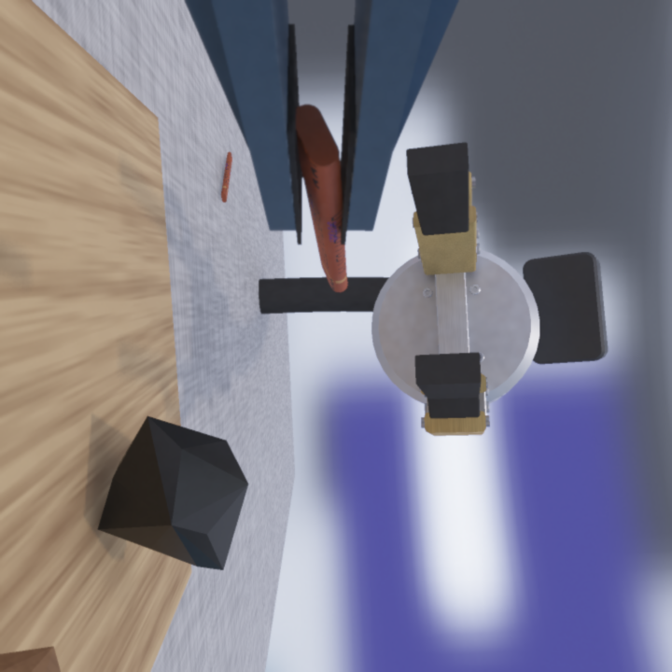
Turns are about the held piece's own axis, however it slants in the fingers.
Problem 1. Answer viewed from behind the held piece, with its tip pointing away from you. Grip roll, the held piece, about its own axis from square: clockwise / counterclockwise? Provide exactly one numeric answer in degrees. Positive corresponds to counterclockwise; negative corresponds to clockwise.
+25
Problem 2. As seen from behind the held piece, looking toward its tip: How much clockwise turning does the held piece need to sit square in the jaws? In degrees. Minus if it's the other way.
+25
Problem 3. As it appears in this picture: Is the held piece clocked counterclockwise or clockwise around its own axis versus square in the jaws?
Counterclockwise
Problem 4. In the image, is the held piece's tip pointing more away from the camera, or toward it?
Away
